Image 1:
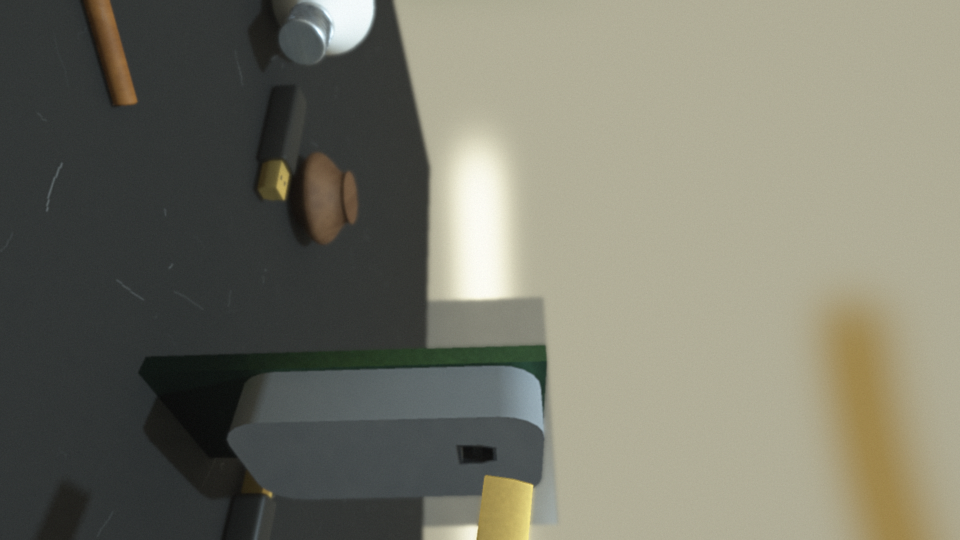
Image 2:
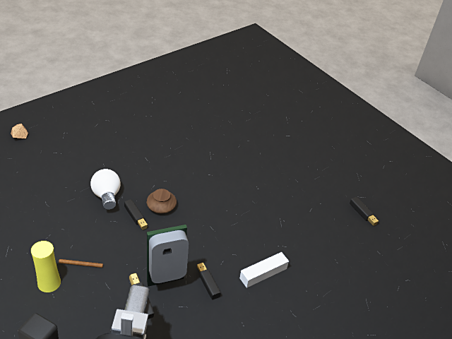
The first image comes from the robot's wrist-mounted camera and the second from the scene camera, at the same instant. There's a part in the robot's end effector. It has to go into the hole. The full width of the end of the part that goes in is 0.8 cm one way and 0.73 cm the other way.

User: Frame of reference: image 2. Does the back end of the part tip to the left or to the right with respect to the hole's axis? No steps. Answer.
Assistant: Right
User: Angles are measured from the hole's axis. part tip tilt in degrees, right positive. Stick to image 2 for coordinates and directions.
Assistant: -5
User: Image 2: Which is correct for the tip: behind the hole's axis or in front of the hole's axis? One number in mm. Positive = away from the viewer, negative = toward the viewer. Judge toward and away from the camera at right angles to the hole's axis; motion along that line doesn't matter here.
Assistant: -14.0
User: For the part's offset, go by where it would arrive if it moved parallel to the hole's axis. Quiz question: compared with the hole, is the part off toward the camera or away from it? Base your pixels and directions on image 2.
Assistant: Toward it
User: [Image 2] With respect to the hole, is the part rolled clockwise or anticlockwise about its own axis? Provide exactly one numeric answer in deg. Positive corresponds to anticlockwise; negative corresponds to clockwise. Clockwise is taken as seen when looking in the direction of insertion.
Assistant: -3
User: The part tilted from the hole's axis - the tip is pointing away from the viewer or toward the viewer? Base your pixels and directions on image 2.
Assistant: Toward
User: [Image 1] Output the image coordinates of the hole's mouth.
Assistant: (477,454)
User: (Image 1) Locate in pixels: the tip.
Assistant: (508,485)
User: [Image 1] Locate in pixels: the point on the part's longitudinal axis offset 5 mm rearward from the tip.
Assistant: (504,520)
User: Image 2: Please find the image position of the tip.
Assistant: (133,275)
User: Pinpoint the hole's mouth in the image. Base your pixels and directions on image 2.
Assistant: (167,251)
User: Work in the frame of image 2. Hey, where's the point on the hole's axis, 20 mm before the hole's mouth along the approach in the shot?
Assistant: (171,265)
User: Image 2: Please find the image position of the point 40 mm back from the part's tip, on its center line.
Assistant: (145,309)
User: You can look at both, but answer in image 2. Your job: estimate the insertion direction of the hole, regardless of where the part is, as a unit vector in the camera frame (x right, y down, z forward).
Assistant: [-0.31, -0.68, 0.66]
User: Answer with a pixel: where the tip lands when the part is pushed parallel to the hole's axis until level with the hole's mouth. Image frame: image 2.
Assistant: (127,255)
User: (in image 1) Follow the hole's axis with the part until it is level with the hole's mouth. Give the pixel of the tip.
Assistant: (503,345)
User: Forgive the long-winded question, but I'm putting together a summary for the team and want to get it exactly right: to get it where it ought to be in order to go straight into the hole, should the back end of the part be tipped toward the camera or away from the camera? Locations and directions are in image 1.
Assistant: Toward
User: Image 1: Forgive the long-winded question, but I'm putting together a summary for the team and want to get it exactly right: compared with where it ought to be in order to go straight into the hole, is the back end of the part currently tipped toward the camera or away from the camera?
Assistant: Away
